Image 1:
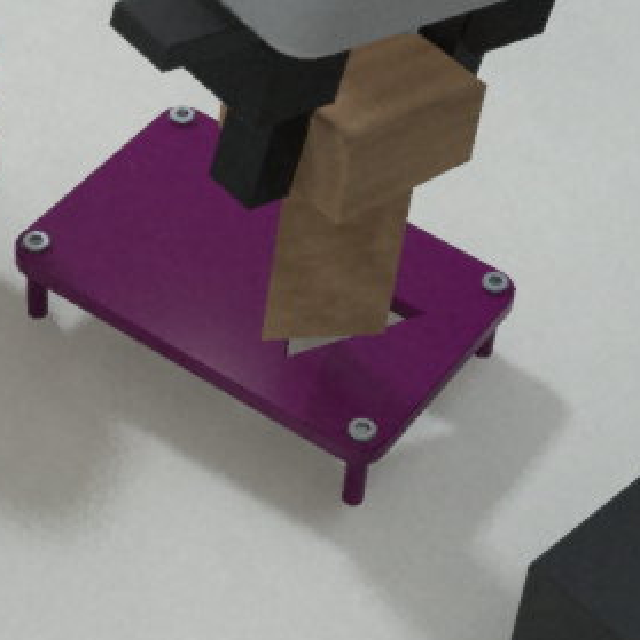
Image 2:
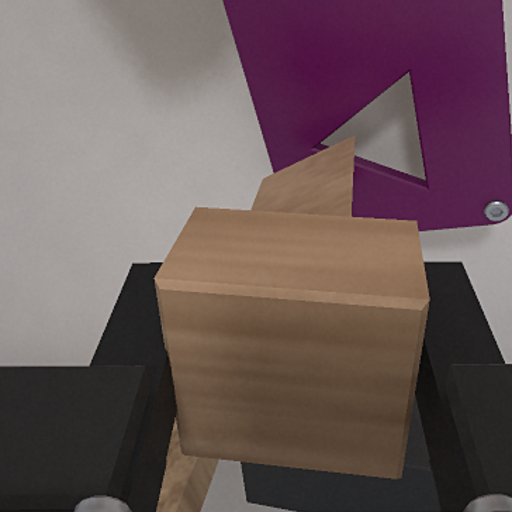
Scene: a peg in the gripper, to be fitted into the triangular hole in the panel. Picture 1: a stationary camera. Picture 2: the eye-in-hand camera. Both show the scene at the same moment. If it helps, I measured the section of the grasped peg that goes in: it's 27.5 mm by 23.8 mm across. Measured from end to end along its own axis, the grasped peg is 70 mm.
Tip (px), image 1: [315, 315]
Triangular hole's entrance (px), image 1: [336, 303]
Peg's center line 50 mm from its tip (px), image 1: [345, 139]
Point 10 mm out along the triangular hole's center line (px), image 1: [339, 274]
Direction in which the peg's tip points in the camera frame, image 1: [-0.13, 0.75, 0.64]
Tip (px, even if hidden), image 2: [322, 180]
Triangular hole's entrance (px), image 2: [382, 138]
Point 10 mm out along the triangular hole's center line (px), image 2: [379, 154]
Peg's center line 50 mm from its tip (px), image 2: [302, 303]
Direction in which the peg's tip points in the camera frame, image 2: [0.11, -0.47, 0.88]
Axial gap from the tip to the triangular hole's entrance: 12.4 mm
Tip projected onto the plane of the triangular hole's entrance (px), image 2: [329, 159]
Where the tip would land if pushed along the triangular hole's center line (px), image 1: [311, 352]
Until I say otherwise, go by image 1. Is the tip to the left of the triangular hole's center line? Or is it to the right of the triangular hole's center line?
Left
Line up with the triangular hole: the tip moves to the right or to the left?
Right
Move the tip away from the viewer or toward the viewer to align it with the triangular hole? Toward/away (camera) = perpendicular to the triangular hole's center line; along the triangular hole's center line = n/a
Away
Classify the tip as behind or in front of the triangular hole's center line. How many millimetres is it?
In front, 15.8 mm
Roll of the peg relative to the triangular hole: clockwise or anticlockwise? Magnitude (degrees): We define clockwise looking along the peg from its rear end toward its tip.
Clockwise, 14 deg
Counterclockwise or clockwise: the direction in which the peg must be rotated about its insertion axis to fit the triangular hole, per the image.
counterclockwise
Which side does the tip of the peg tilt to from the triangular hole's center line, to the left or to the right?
Left
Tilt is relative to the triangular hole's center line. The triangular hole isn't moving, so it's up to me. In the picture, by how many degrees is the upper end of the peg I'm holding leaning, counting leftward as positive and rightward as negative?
-2°
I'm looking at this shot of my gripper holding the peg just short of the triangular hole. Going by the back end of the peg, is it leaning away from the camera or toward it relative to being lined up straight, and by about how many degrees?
Away from the camera, 5°
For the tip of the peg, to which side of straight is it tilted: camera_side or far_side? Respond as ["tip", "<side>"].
["tip", "camera_side"]
